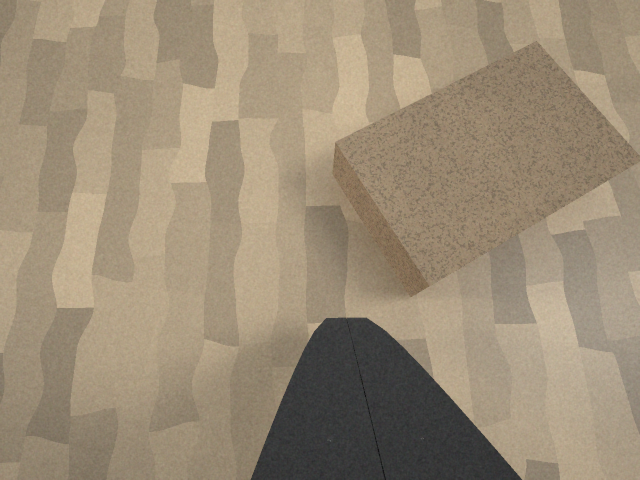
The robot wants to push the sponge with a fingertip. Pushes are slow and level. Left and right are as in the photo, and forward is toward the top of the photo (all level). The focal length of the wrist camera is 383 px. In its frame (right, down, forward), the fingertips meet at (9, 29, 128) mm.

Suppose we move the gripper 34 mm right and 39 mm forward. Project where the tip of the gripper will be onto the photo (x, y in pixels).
(436, 217)

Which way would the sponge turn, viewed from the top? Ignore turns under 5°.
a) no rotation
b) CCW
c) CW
a

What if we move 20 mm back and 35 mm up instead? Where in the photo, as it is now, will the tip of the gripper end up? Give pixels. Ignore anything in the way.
(358, 404)

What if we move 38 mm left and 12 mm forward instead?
(233, 290)

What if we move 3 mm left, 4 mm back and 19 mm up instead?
(341, 336)

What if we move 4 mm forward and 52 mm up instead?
(363, 286)
